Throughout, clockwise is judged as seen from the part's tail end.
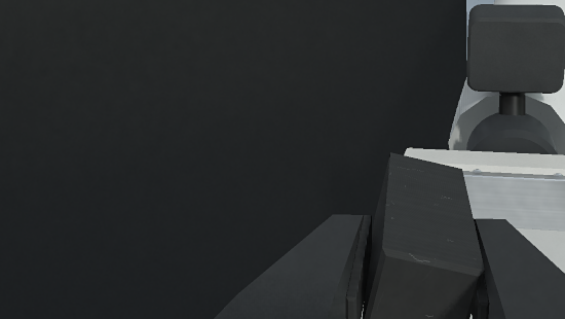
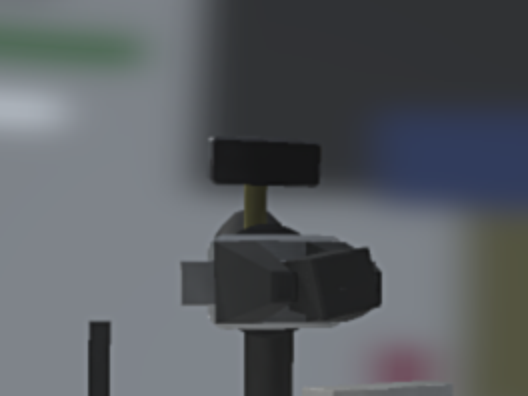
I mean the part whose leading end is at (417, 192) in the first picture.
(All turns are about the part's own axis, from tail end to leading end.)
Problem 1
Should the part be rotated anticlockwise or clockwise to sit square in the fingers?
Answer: anticlockwise
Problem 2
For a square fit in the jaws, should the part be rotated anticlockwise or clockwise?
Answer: anticlockwise
